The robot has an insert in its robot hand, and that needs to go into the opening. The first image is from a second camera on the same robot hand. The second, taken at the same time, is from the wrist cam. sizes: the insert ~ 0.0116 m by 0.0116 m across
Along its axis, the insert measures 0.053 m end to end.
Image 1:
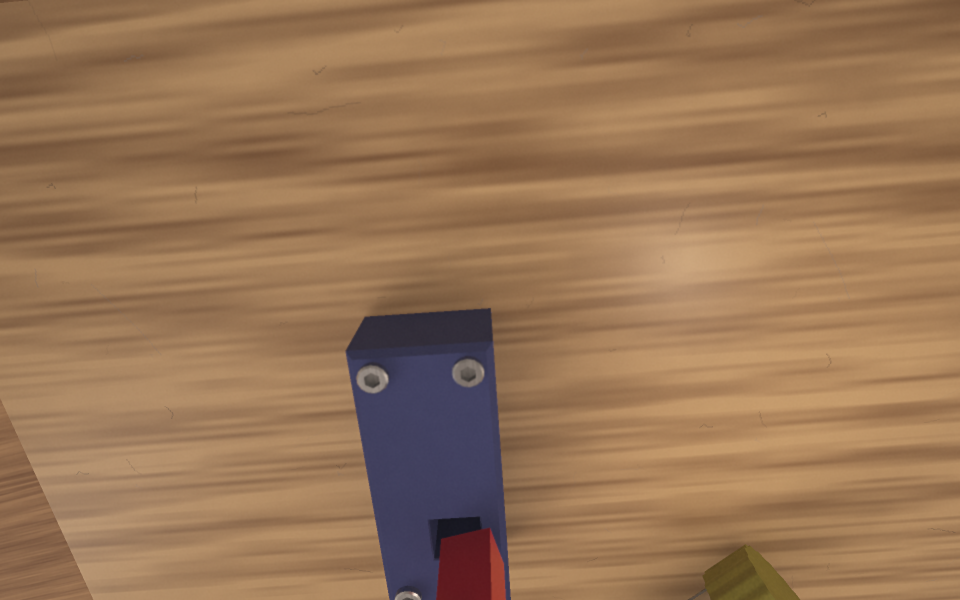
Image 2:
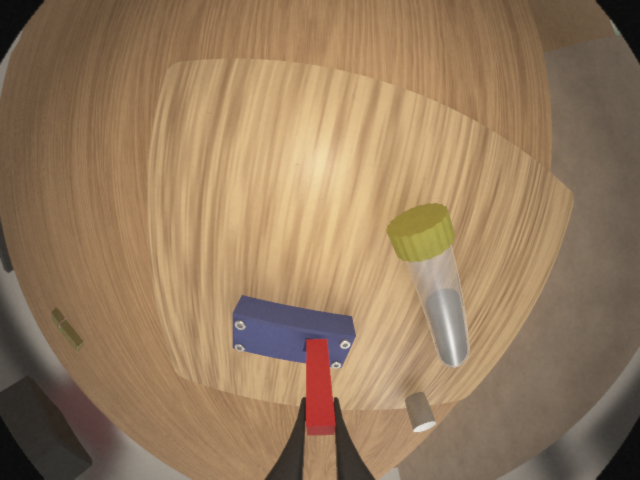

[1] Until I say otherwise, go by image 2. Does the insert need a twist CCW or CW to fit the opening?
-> It needs a 13° twist CW.
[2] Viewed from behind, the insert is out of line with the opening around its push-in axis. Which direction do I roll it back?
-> Clockwise
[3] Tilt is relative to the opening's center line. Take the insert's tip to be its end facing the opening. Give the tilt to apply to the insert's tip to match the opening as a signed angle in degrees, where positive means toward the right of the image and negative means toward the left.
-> +2°
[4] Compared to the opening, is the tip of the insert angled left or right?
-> Left.
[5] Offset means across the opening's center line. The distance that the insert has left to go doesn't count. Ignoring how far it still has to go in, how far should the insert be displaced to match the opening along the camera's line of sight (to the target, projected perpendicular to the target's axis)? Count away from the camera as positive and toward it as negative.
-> +3.6 mm
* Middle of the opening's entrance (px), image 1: (456, 538)
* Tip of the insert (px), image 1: (472, 551)
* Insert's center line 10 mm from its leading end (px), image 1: (472, 589)
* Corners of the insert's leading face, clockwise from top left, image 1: (441, 538), (489, 527), (503, 563), (456, 574)
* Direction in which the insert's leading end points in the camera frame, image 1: [0.00, -0.37, 0.93]
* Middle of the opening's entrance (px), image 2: (314, 346)
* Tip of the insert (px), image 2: (316, 346)
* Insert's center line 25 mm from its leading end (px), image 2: (318, 380)
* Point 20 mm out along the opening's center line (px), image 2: (313, 372)
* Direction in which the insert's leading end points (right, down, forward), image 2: [-0.04, -0.34, 0.94]
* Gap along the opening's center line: 3.2 mm
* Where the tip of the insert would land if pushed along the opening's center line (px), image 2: (316, 342)
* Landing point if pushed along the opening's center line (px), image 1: (473, 540)
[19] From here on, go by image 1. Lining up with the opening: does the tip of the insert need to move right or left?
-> Left
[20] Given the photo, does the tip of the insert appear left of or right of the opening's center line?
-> Right
